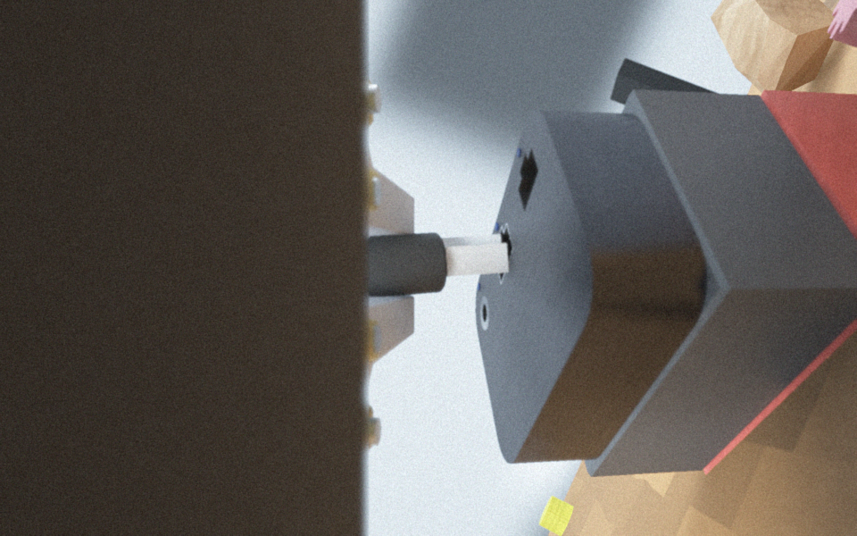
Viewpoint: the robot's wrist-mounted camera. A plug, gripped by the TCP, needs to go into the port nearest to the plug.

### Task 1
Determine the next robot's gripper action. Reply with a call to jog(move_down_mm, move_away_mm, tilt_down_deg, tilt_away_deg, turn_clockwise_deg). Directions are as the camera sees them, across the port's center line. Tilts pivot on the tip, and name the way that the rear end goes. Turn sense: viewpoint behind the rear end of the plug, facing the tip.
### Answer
jog(-0.9, -1.1, -4, 6, -40)
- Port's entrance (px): (504,254)
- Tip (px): (498,258)
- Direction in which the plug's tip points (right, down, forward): [0.96, -0.07, 0.28]
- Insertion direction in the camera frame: [0.98, 0.00, 0.18]
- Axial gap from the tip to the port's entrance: 1.0 mm
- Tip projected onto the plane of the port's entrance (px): (502,258)
